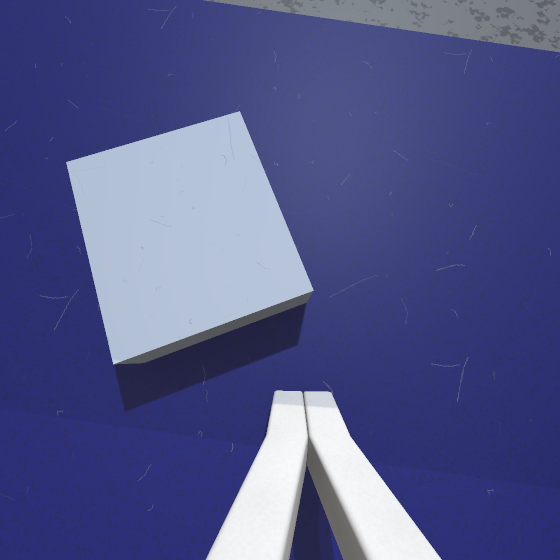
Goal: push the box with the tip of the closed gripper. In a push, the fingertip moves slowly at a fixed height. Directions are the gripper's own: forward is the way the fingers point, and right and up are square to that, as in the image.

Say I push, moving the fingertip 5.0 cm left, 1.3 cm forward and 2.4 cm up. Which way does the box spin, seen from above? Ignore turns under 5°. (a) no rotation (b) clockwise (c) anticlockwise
b

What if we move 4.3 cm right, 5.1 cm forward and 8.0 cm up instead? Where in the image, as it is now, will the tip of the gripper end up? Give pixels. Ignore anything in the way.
(397, 178)

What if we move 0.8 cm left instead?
(278, 405)
